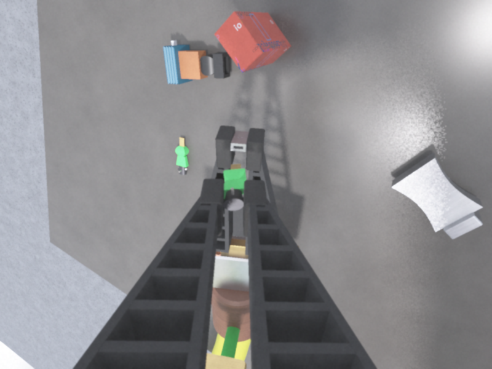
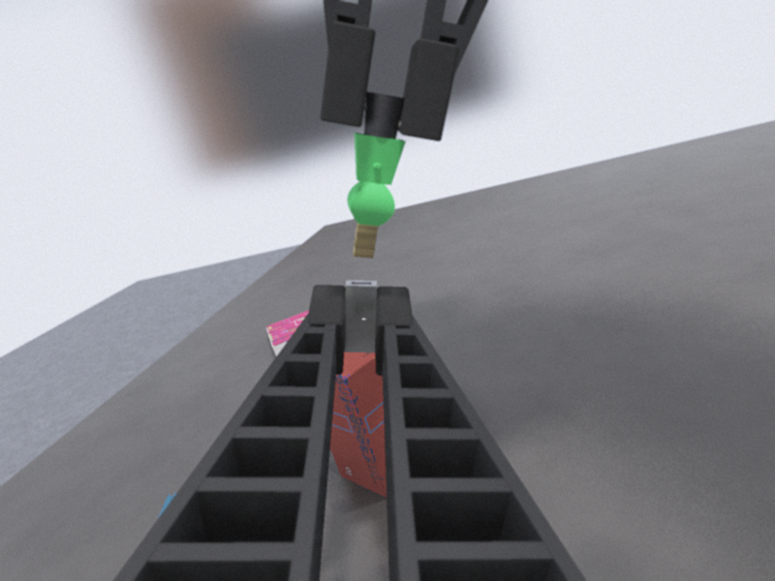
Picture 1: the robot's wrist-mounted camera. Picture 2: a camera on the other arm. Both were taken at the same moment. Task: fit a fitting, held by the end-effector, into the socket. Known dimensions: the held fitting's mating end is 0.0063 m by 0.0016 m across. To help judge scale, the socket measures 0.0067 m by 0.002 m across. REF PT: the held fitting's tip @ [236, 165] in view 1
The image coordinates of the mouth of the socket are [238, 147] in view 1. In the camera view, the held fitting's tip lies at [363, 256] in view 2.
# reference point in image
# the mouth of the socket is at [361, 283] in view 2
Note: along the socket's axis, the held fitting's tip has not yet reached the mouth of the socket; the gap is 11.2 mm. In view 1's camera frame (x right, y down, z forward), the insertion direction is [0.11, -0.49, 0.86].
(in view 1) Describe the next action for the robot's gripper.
Swing the fitting's rear end 6 degrees left, pivoting on its tip. Twist it 8 degrees clockwise, as seen from its rear end. Shift the fitting 2.3 mm left and 7.2 mm toward the camera. Then guide it straight in.
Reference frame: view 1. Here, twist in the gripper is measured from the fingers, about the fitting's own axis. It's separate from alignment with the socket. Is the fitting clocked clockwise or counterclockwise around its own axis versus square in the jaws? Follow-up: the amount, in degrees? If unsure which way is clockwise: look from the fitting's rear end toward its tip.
counterclockwise, 8 degrees
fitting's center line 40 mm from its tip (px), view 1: [233, 198]
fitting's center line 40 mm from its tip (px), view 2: [382, 120]
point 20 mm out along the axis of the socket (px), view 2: [362, 223]
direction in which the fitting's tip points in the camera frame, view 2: [-0.15, 0.93, 0.34]
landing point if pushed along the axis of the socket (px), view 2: [362, 291]
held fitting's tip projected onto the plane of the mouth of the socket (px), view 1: [238, 157]
